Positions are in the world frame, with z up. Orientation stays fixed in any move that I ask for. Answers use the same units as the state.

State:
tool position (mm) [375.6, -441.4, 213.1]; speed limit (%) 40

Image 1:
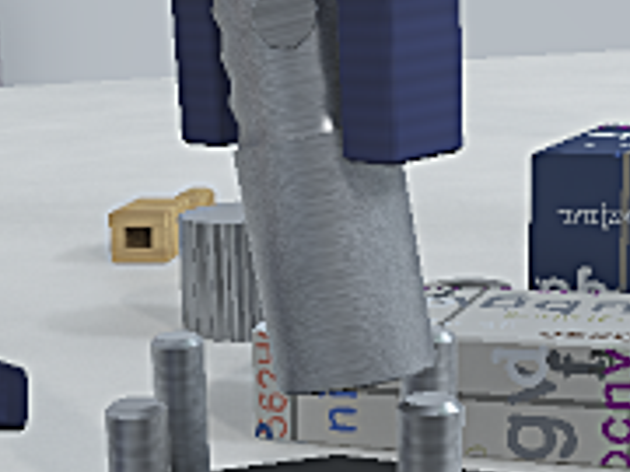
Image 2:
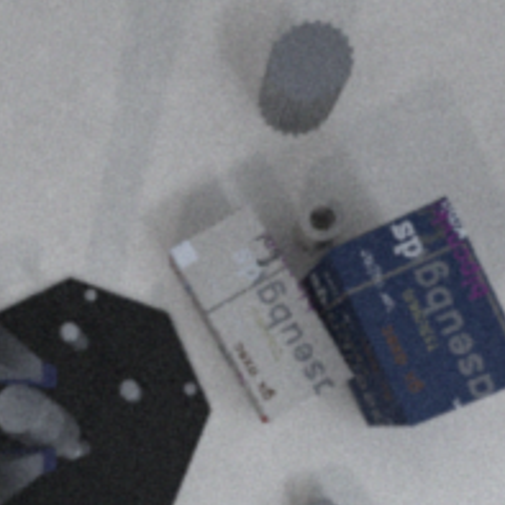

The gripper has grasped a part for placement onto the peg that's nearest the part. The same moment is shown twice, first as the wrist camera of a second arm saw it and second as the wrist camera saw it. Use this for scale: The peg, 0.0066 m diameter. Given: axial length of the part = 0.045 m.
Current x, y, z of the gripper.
[375.6, -441.4, 213.1]
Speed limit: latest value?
40%
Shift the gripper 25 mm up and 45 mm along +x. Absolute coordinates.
[420.6, -441.4, 238.1]
